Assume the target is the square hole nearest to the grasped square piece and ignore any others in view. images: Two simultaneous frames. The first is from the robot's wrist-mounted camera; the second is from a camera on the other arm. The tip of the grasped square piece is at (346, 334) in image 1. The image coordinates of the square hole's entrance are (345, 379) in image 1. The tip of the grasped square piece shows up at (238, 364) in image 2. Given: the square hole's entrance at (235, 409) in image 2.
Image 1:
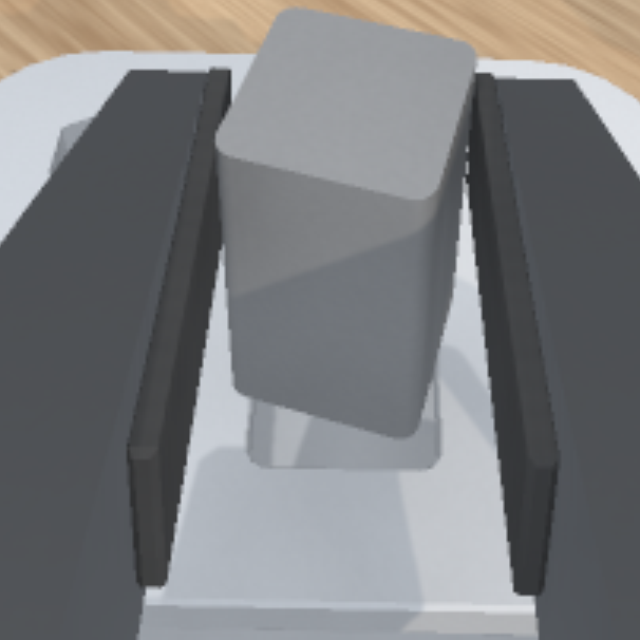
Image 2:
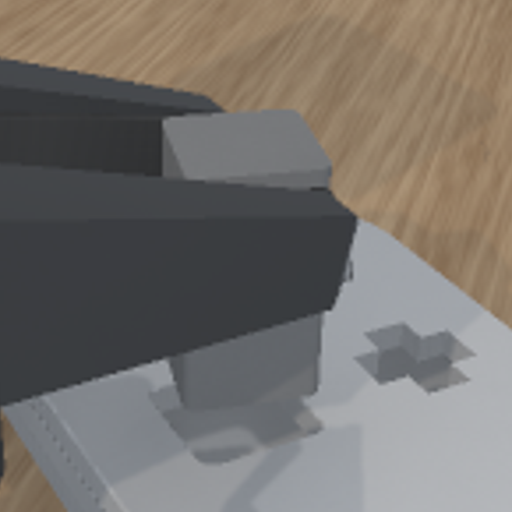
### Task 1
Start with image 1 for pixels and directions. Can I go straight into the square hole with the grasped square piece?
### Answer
Not yet. Twist the grasped square piece 15° counterclockwise, as seen from its top. Then push it straight in.

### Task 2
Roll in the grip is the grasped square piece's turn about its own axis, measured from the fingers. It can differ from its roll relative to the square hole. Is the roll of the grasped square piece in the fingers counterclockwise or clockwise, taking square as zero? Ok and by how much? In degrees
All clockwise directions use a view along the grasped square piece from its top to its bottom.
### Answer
clockwise, 15°
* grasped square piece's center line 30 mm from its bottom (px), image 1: (351, 100)
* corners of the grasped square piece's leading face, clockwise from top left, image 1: (288, 239), (457, 281), (414, 444), (226, 391)
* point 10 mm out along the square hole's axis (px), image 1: (346, 312)
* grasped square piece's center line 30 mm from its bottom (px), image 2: (244, 146)
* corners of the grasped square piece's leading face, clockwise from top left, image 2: (159, 335), (286, 320), (321, 395), (184, 413)
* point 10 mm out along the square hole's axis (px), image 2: (239, 342)
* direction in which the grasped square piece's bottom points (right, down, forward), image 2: [-0.05, 0.90, 0.42]
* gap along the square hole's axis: 6.8 mm
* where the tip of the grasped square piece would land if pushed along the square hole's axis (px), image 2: (235, 409)
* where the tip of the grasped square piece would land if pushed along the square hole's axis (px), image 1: (345, 378)
